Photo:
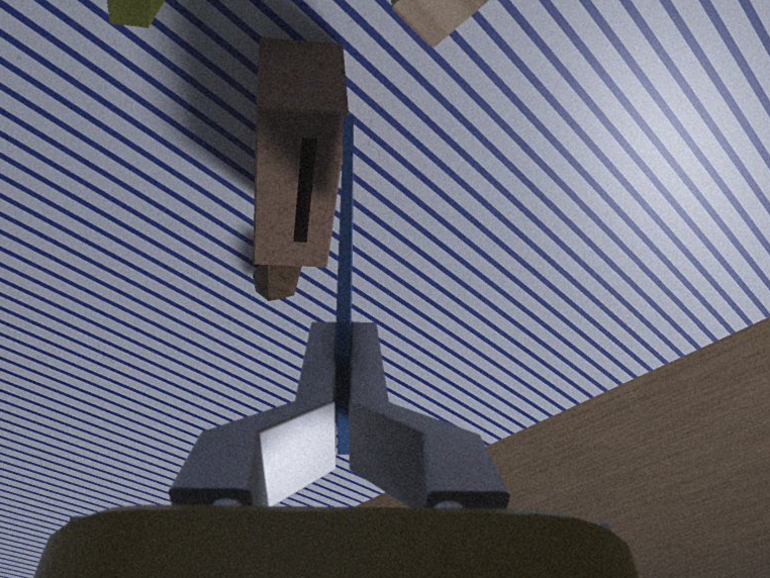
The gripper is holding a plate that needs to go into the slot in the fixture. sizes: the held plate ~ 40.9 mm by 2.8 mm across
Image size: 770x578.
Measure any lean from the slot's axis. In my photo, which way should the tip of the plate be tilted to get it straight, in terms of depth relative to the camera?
Toward the camera
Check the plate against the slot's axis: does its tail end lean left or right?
left
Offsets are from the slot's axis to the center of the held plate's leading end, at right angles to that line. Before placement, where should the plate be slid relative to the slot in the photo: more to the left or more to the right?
It should be slid more to the left.
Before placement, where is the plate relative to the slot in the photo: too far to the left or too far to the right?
It's too far to the right.
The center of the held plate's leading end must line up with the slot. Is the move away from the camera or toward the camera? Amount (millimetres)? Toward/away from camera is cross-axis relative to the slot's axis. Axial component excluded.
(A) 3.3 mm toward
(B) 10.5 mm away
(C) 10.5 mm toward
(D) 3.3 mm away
B
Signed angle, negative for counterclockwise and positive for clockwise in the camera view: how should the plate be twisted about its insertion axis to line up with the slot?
7°
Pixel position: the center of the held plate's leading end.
[348, 179]
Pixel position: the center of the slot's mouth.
[304, 194]
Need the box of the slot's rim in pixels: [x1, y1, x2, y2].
[293, 137, 317, 242]
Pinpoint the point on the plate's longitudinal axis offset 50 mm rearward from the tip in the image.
[346, 284]
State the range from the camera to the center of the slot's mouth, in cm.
23.3 cm
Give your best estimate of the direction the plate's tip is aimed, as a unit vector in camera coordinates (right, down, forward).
[0.01, -0.67, 0.74]
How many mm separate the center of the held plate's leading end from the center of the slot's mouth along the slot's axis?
6.1 mm
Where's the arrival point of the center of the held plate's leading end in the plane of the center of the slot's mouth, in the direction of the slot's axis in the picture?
[347, 165]
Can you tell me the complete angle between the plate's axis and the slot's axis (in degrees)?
10°
